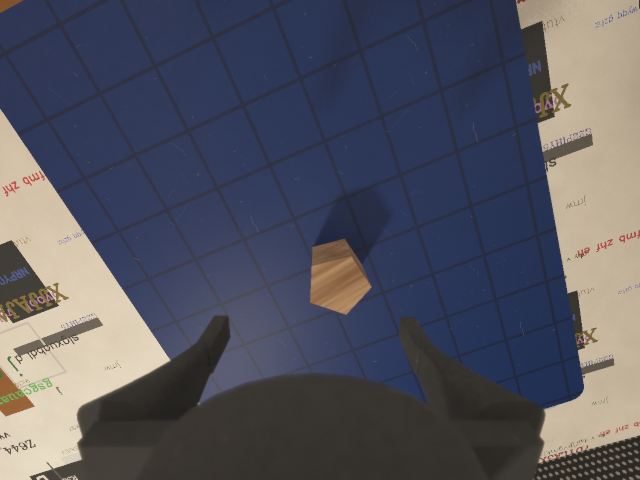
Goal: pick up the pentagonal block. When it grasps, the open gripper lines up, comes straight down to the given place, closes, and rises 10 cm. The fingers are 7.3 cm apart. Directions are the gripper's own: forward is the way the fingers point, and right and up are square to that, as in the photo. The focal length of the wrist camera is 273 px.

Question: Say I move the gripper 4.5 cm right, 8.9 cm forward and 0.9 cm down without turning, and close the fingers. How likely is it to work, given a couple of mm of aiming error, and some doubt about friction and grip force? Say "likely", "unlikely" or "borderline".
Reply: unlikely

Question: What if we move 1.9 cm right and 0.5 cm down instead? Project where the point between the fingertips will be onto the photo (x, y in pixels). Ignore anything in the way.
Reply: (357, 337)

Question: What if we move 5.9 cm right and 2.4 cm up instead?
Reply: (458, 276)

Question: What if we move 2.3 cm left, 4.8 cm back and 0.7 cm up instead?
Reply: (224, 413)
